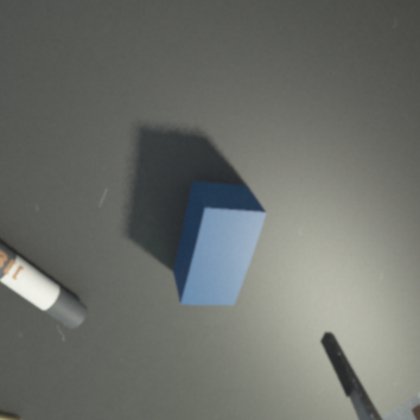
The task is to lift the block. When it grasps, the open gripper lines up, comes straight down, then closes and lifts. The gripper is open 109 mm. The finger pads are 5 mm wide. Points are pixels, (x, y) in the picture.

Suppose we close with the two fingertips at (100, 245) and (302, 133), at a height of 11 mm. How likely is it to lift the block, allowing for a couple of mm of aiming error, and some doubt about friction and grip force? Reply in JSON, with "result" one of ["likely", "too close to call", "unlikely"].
{"result": "unlikely"}
